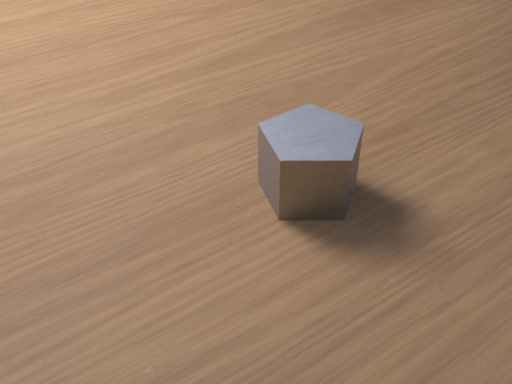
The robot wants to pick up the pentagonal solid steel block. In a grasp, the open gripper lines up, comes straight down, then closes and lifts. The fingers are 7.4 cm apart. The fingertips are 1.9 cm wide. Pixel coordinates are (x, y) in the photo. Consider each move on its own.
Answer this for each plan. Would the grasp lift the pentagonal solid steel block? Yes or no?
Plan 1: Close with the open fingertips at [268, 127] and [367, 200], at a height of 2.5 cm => Yes
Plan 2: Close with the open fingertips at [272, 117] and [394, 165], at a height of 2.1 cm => Yes
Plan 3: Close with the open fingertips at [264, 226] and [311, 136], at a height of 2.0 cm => No
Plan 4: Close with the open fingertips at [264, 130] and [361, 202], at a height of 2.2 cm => Yes
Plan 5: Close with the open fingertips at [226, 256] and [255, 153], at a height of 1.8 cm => No
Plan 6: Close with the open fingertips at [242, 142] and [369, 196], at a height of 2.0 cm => Yes
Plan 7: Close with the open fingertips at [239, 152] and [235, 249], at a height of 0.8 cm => No
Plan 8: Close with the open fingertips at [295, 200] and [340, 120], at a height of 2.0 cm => Yes
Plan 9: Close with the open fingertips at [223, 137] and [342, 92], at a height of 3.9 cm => No
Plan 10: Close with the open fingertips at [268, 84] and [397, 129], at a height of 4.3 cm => No
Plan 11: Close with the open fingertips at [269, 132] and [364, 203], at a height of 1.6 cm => Yes
